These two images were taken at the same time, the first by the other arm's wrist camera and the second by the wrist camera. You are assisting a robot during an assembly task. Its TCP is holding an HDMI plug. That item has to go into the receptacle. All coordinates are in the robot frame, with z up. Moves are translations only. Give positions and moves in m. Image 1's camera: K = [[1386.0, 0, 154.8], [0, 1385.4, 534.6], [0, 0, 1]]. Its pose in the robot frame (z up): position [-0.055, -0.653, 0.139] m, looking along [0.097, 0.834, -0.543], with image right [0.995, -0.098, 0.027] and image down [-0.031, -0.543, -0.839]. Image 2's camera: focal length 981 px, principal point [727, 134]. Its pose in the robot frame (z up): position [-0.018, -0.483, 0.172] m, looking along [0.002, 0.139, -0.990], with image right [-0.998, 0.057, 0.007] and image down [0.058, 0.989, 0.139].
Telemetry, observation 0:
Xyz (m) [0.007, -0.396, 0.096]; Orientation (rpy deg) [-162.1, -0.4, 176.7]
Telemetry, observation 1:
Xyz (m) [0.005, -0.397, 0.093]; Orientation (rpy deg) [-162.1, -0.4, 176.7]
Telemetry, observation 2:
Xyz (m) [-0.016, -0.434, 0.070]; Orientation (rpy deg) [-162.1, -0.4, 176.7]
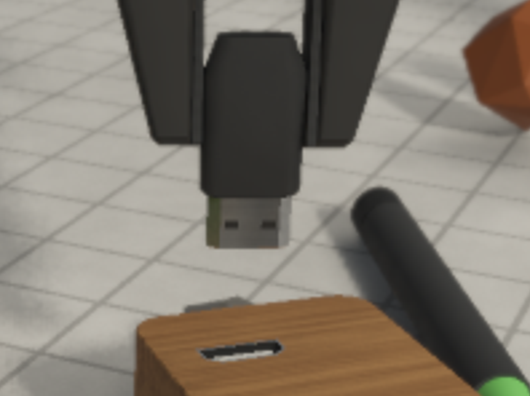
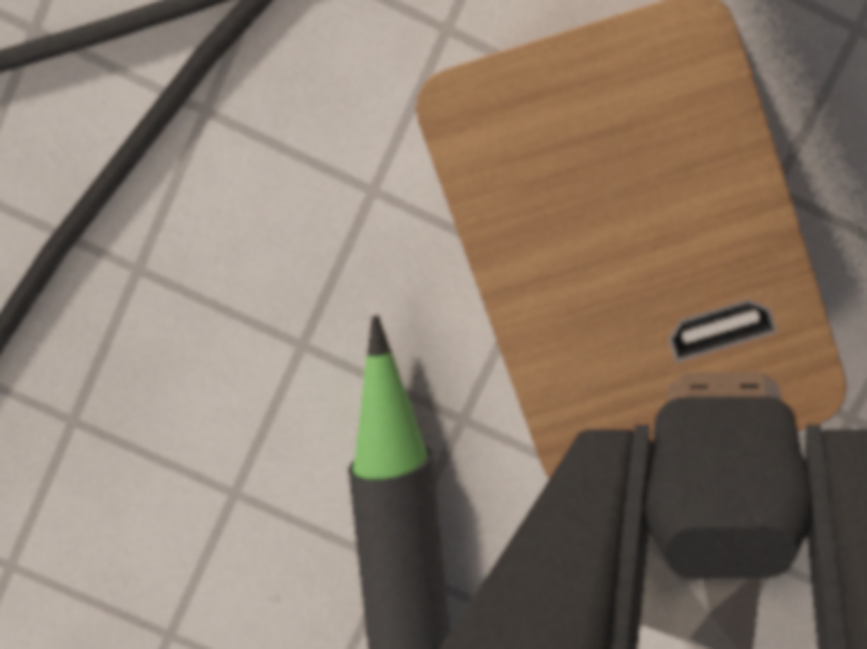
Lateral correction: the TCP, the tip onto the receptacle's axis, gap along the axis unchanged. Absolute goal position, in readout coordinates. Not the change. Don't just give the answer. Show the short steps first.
Now at [-0.016, -0.434, 0.070]
Move by [0.000, -0.001, 0.000]
x: -0.016 + 0.000 = -0.016
y: -0.434 - 0.001 = -0.435
z: 0.070 + 0.000 = 0.070
=> [-0.016, -0.435, 0.070]
